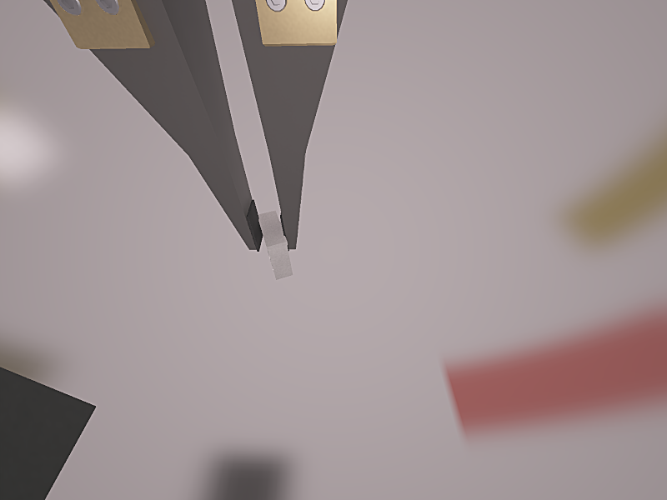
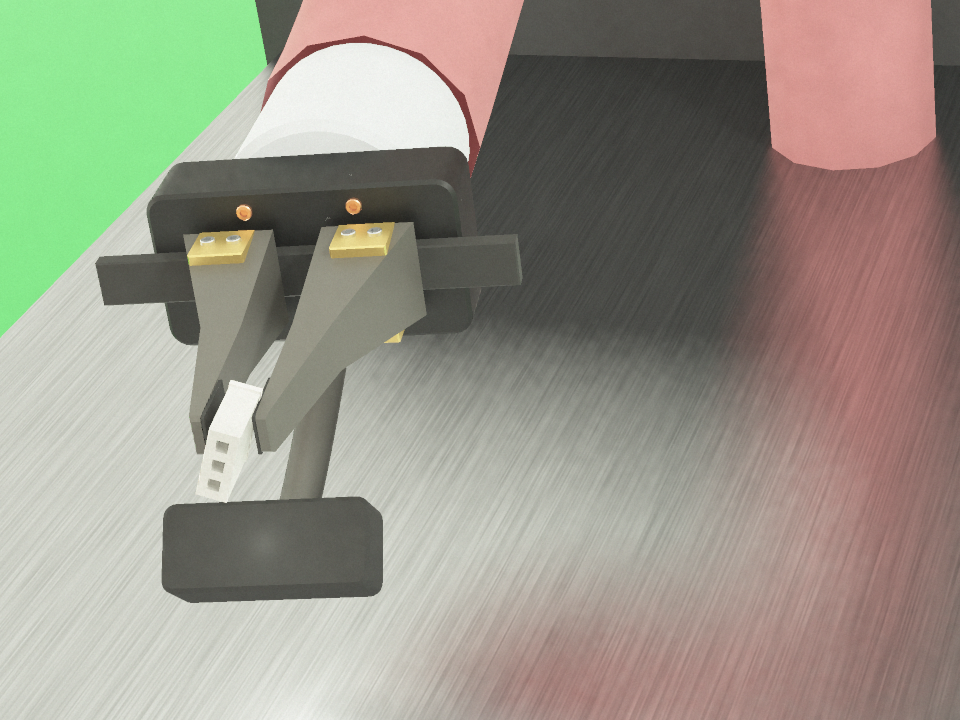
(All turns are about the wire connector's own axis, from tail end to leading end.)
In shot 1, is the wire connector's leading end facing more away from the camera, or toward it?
away
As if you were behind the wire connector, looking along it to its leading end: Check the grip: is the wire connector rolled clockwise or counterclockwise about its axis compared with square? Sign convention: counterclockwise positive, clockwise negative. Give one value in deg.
20
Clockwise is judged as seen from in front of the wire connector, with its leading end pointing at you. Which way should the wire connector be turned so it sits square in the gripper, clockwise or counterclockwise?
counterclockwise
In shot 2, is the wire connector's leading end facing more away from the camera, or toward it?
toward
